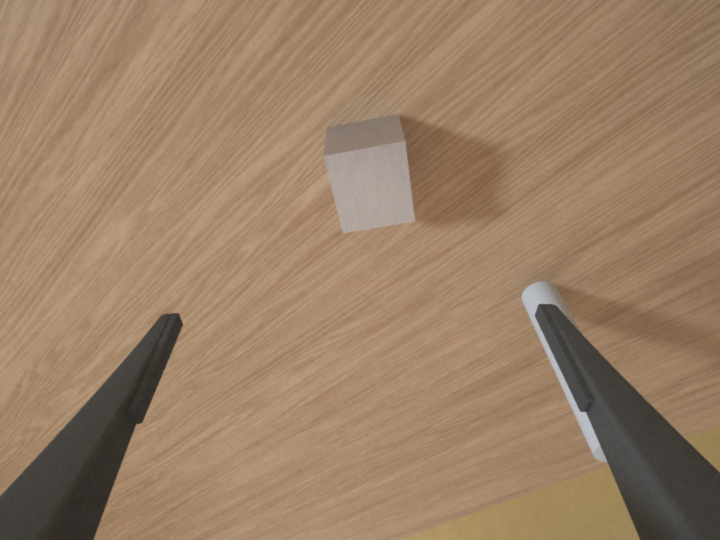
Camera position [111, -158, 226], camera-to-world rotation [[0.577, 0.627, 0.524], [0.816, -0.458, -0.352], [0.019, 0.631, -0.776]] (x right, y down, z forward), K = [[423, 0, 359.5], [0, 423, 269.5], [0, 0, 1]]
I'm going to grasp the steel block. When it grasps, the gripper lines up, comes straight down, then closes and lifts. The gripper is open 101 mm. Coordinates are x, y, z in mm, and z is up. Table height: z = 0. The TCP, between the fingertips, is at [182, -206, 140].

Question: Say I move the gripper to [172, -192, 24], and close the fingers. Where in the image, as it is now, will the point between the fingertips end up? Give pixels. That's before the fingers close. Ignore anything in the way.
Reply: [366, 116]

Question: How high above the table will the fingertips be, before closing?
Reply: 24 mm

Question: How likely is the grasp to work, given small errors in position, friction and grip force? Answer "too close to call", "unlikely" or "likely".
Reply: unlikely

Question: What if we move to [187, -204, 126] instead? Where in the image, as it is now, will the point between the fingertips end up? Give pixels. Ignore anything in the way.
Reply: [373, 287]

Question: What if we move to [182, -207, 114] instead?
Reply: [354, 259]

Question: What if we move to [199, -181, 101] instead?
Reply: [441, 234]

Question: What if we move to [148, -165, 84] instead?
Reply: [400, 69]

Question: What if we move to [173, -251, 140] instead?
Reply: [225, 358]

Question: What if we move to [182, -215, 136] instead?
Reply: [334, 315]

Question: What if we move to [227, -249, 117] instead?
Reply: [336, 377]

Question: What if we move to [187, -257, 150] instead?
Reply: [235, 412]
